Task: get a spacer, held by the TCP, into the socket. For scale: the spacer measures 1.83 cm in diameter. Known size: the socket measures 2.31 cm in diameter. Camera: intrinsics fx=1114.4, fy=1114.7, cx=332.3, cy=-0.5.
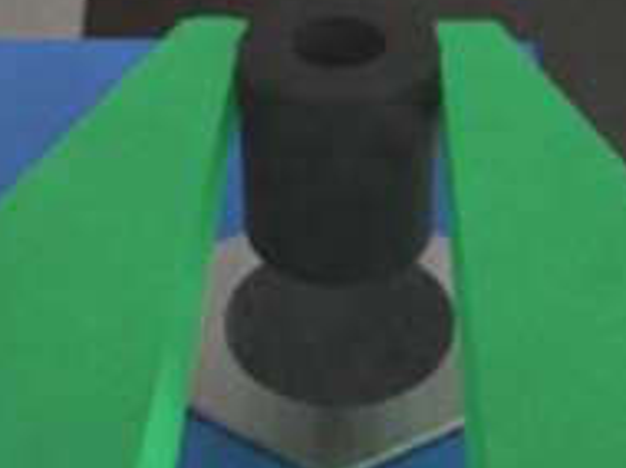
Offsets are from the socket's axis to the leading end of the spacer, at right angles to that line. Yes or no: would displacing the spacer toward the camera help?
Yes
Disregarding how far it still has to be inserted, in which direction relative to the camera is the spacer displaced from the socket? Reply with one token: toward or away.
away
